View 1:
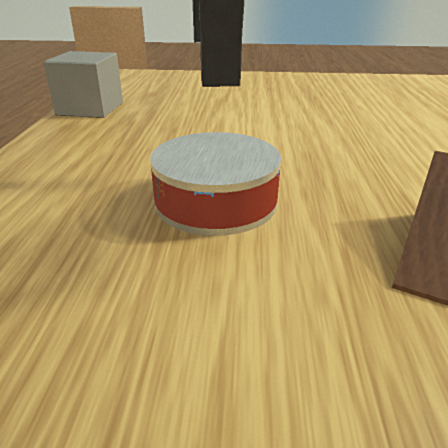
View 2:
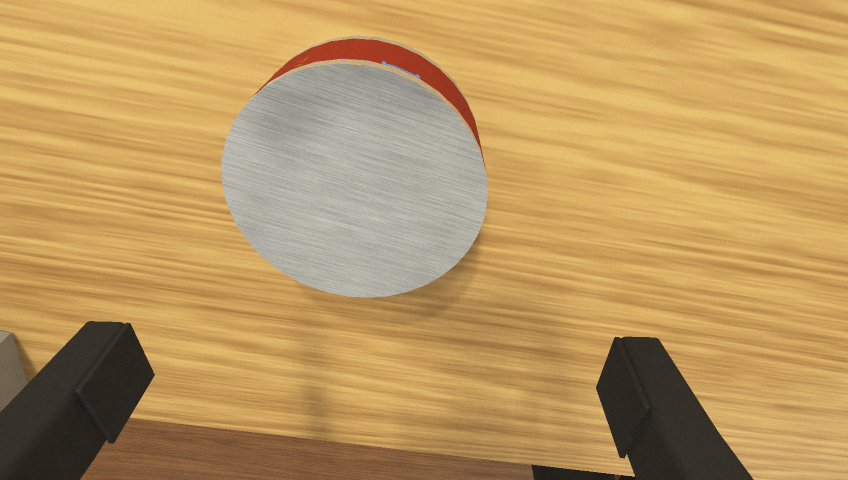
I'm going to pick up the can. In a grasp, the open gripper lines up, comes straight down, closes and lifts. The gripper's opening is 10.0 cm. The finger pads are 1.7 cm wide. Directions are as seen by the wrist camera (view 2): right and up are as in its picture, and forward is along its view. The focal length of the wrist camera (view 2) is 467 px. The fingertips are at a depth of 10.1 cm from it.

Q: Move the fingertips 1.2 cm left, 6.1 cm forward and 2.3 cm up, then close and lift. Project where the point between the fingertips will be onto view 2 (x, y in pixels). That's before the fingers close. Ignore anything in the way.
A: (358, 246)

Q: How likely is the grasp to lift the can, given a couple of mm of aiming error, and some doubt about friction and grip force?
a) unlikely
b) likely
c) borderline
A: c
